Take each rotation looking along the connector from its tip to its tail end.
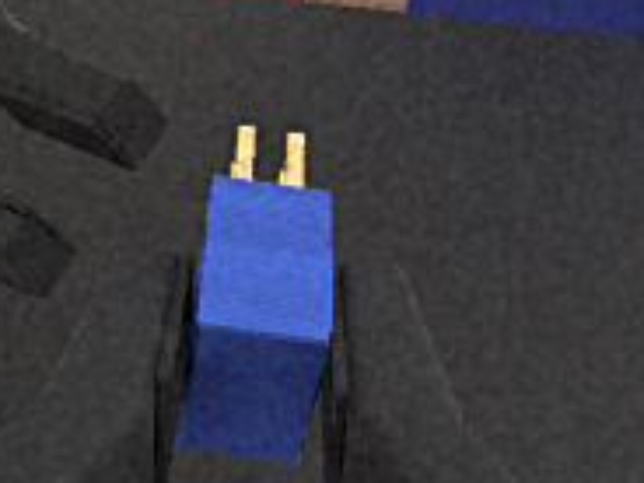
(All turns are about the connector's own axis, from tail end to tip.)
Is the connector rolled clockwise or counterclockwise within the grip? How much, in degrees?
counterclockwise, 6 degrees
